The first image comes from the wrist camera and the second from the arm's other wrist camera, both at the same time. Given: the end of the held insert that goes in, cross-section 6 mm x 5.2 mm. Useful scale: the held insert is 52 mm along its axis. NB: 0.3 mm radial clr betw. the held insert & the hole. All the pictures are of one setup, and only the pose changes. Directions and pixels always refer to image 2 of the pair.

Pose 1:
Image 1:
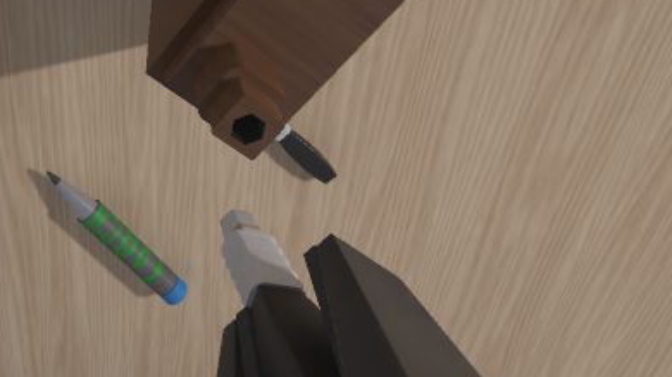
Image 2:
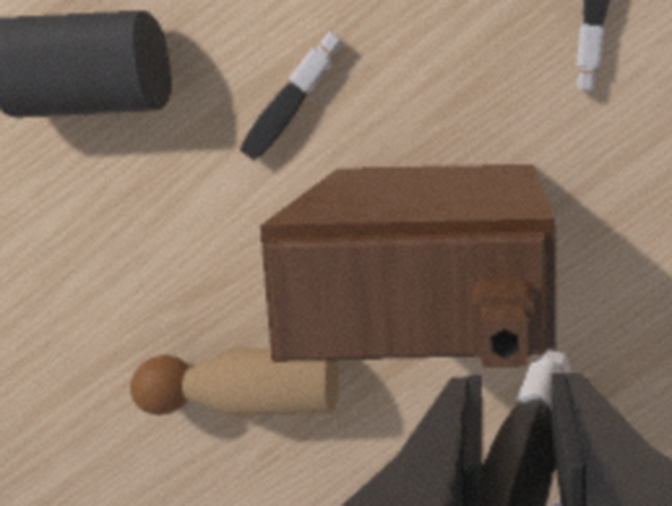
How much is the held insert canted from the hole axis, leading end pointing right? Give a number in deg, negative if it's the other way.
12
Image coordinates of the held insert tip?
[554, 364]
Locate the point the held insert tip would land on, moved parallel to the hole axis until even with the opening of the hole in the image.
[547, 332]
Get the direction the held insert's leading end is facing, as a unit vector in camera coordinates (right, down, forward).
[0.19, -0.20, 0.96]

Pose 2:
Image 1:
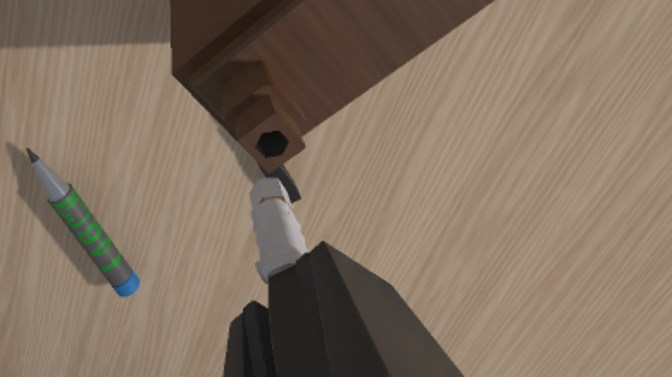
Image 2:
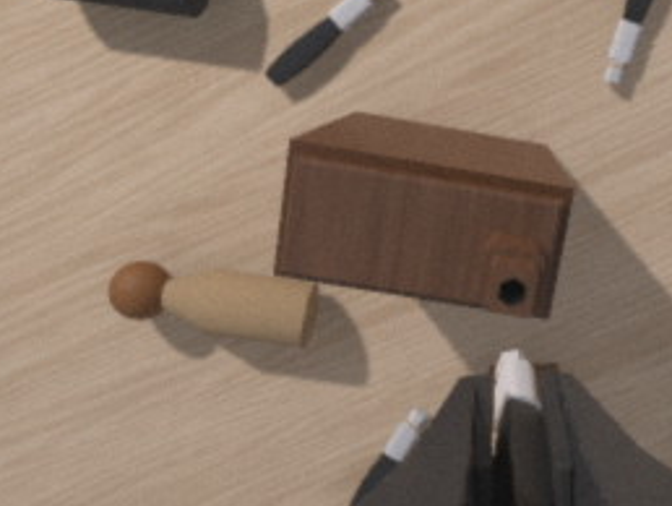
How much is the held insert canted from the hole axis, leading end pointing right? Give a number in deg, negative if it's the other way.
0
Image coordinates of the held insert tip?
[512, 363]
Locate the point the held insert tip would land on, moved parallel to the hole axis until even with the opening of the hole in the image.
[509, 321]
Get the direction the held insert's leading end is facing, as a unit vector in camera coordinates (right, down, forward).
[-0.03, -0.21, 0.98]
